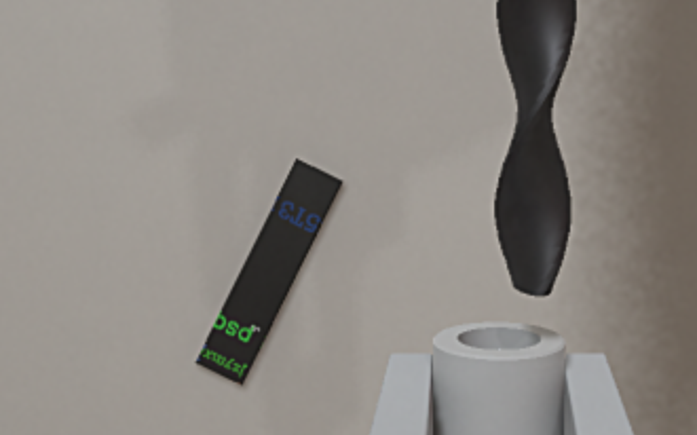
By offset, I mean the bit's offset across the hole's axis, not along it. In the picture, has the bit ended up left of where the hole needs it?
No

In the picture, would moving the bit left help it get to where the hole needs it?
Yes

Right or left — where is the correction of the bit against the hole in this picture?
Left
